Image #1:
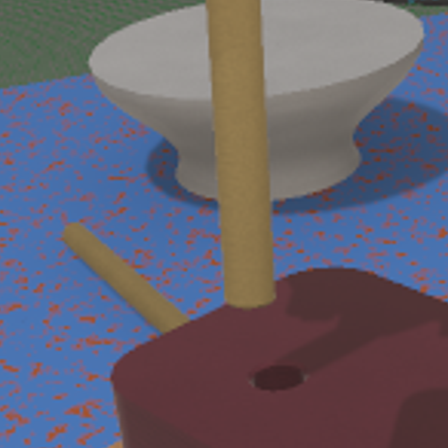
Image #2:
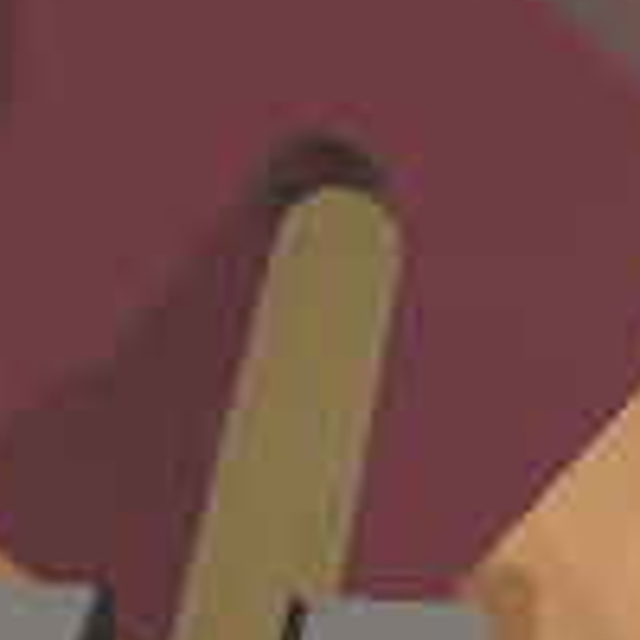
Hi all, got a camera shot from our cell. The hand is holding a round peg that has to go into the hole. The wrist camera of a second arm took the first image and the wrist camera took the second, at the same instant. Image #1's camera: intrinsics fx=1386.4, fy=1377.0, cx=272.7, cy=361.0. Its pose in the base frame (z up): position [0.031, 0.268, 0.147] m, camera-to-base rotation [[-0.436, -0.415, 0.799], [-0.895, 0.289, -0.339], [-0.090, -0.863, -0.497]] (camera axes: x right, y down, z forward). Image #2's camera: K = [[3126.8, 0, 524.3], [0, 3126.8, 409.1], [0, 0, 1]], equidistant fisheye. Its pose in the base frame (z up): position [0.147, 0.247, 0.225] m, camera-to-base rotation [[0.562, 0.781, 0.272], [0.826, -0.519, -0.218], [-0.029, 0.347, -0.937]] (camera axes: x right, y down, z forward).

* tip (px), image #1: (250, 301)
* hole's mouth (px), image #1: (277, 374)
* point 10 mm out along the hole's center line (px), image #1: (271, 310)
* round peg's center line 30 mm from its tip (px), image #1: (237, 72)
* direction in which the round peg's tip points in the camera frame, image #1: [0.05, 0.93, 0.36]
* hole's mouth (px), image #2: (317, 201)
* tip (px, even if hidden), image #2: (340, 240)
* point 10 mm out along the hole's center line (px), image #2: (300, 252)
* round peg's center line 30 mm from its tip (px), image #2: (275, 533)
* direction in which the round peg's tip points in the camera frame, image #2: [0.05, -0.49, 0.87]
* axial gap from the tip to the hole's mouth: 12 mm
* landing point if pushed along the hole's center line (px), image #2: (357, 178)
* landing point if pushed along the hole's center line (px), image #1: (259, 380)
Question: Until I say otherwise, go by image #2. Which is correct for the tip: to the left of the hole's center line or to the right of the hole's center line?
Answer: right
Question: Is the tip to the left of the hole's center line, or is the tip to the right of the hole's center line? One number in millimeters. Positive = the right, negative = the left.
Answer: +2
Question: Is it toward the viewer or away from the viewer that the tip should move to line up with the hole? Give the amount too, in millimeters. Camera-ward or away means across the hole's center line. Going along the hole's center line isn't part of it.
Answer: away, 2 mm
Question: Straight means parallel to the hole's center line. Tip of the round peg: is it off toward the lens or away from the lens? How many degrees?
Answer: Toward the lens, 9.1°
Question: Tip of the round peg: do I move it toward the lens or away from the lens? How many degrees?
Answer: Away from the lens, 9.1°
